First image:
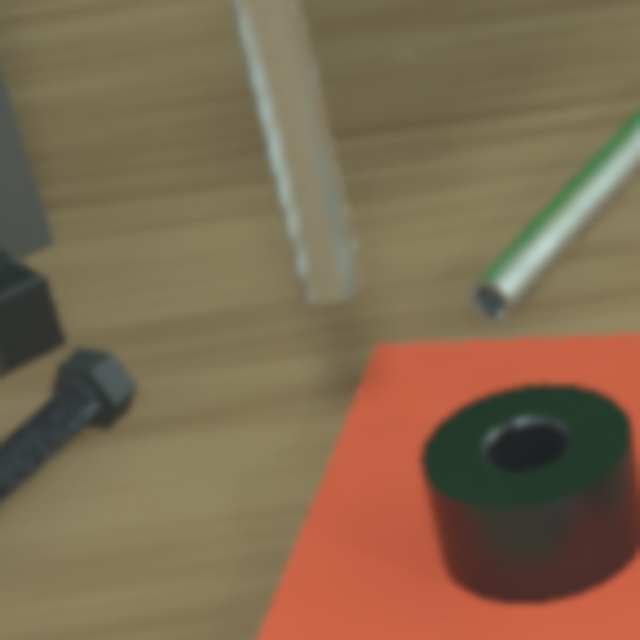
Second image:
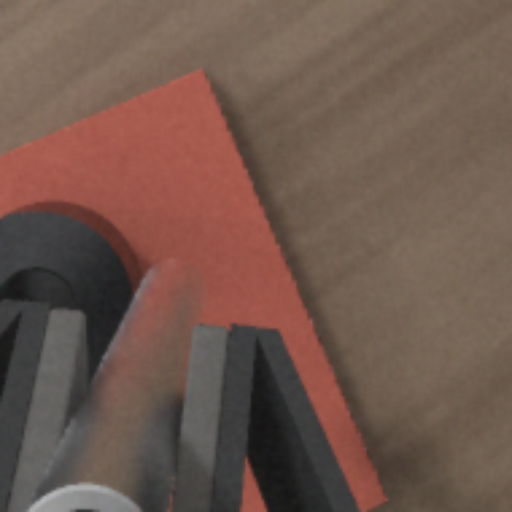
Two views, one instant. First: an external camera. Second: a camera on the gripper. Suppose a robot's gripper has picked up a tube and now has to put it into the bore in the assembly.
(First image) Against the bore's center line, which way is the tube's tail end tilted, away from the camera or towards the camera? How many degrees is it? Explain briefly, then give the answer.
Tip at [333, 286]
30 mm back along its center line: [274, 39]
If it were straight, that would be at [274, 39]
The difference has a component of 0.0 px away from the camera
At about 4.0 px/mm, that's 0.0 / 4.0 = 0.0 mm
Its tail end leans asin(0.0 / 30) = 0° that way
Answer: 0°
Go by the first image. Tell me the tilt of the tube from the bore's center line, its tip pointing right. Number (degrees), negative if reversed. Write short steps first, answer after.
Tip at [333, 286]
30 mm back along its center line: [274, 39]
If it were straight, that would be at [274, 39]
The difference has a component of 0.1 px right
At about 9.86 px/mm, that's 0.1 / 9.86 = 0.0 mm
Its tail end leans asin(0.0 / 30) = 0° that way
Answer: 0
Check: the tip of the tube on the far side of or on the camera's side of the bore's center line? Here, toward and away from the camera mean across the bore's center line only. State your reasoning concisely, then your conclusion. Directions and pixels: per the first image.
The first image: tip at [333, 286], bore at [526, 443]
The second image: tip at [174, 291], bore at [35, 310]
Let g be the gap along the axis, d the offset away from the first image's camera, and s the offset to the right in the first image
s ≈ -17.0 mm
In the first image it looks 20.9 mm out along the axis: 0.83 g + 0.56 d + 0.02 s = 20.9
In the second image it looks 9.5 mm across the axis (right is positive): 0.99 d - 0.1 s = 9.5
Solving: g = 20.3 mm, d = 7.9 mm
Answer: Far side
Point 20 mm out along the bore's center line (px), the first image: [496, 292]
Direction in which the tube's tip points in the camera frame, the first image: [0.12, 0.85, 0.51]
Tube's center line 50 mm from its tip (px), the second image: [133, 414]
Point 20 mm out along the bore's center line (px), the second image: [5, 344]
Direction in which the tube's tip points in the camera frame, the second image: [0.00, 0.06, 1.00]
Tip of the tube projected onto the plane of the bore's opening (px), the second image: [183, 264]
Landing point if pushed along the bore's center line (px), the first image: [369, 439]
